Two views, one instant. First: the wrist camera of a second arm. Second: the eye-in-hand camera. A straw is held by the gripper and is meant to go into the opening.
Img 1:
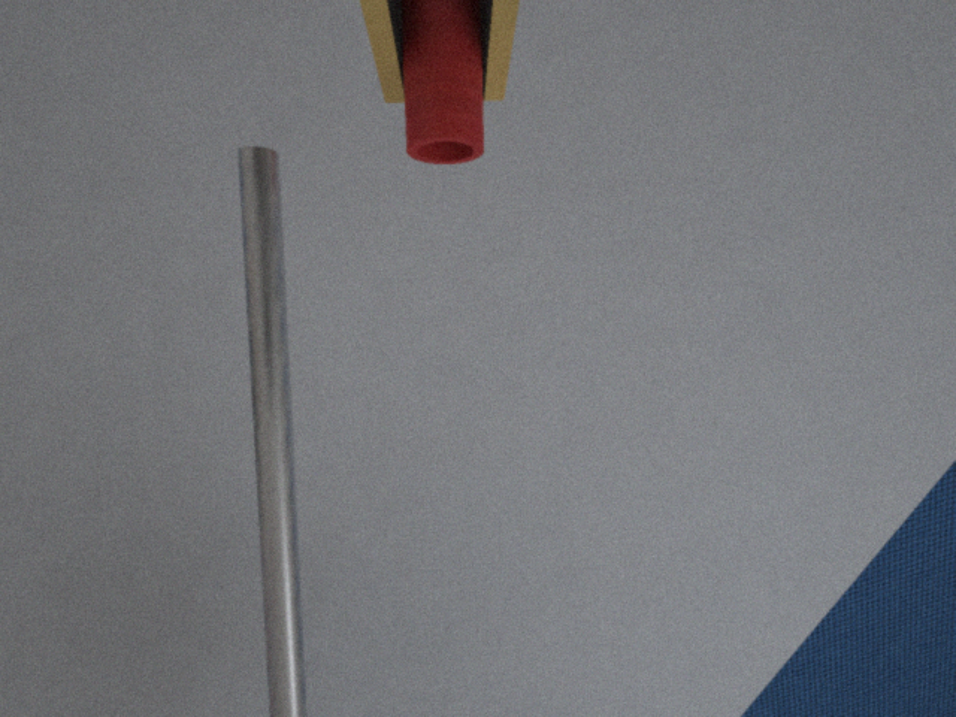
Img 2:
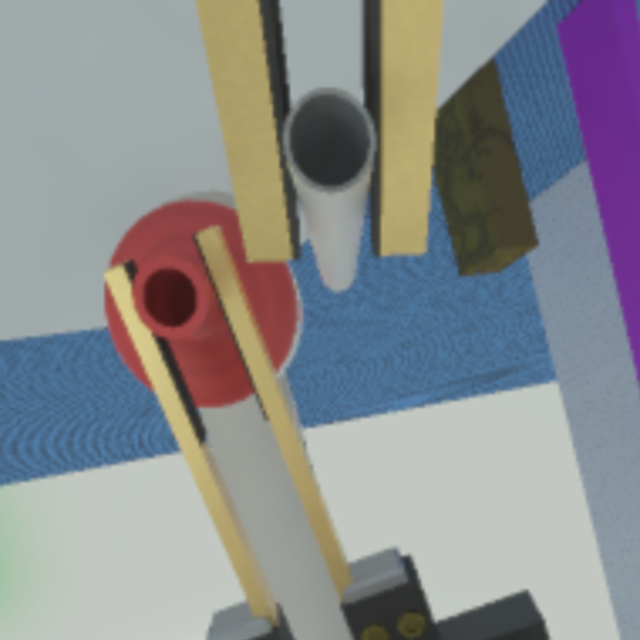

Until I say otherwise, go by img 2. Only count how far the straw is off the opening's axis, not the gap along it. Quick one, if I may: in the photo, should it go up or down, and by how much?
Down, 4 mm
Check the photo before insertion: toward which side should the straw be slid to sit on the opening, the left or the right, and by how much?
The left, 29 mm
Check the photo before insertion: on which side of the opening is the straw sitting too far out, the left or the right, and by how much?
The right, 29 mm
